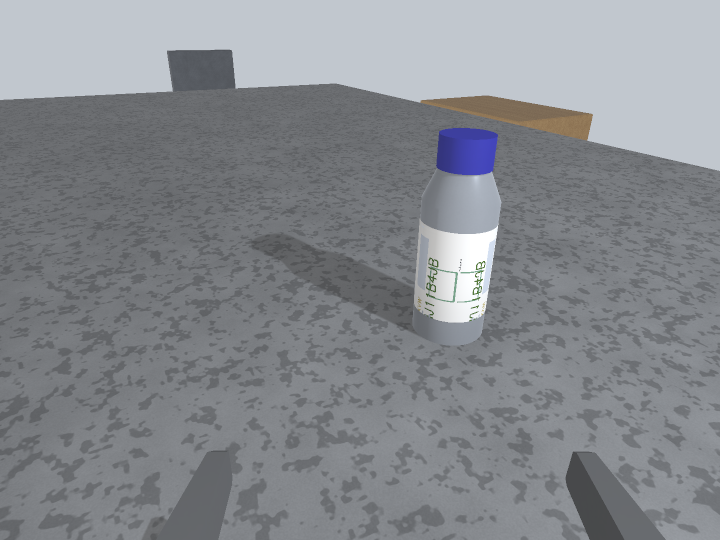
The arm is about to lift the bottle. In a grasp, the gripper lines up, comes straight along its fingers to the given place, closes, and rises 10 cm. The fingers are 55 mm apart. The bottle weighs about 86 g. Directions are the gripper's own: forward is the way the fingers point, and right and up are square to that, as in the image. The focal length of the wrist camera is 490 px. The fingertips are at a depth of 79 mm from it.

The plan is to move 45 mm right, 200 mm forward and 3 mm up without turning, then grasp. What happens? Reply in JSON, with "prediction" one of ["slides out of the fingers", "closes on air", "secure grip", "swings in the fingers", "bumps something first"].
{"prediction": "secure grip"}

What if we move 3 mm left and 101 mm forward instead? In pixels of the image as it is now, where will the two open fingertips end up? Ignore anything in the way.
[287, 228] and [446, 229]

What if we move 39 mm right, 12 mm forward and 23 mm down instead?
[447, 496] and [712, 497]
